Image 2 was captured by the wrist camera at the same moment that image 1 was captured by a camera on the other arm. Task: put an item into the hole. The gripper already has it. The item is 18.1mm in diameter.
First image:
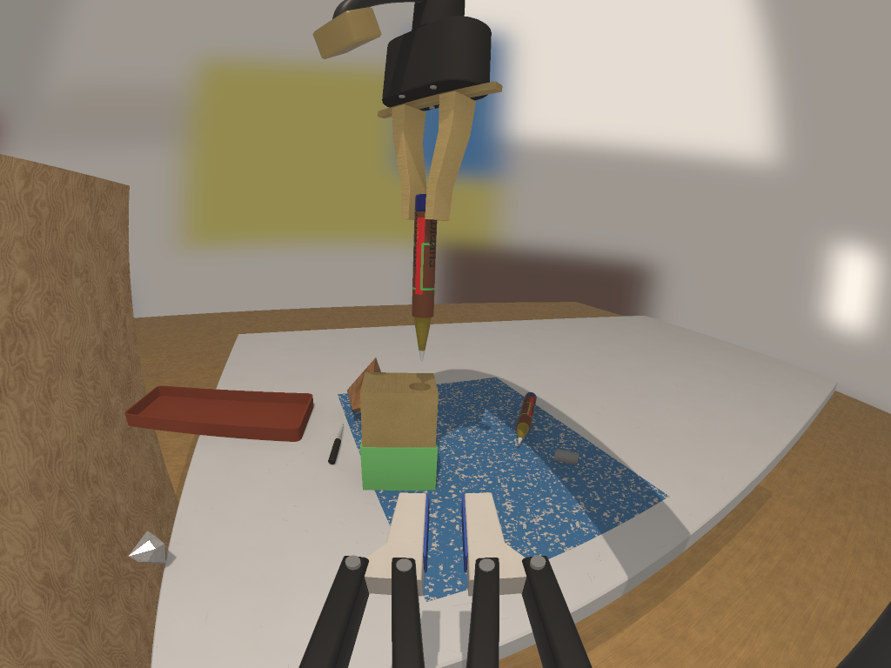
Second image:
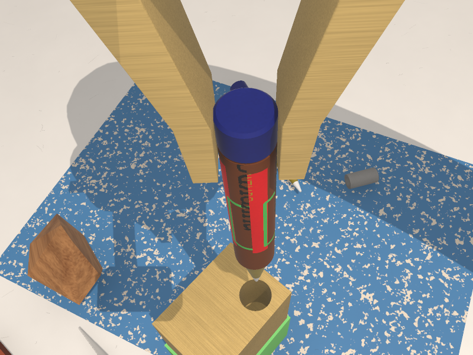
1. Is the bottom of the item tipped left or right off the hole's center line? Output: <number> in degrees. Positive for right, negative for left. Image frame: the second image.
1
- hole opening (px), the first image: [419, 386]
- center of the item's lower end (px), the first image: [421, 360]
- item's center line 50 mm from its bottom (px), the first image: [423, 302]
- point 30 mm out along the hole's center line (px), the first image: [421, 353]
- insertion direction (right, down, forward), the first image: [-0.06, 0.96, 0.26]
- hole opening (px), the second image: [255, 294]
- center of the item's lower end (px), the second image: [256, 279]
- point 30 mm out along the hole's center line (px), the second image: [255, 276]
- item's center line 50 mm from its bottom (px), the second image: [253, 241]
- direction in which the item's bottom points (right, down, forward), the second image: [0.06, 0.52, 0.85]
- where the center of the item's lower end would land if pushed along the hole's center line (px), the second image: [256, 294]
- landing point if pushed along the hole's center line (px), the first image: [420, 386]
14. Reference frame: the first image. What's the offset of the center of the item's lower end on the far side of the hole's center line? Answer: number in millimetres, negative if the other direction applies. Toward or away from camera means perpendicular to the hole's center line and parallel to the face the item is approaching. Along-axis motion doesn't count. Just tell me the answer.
0
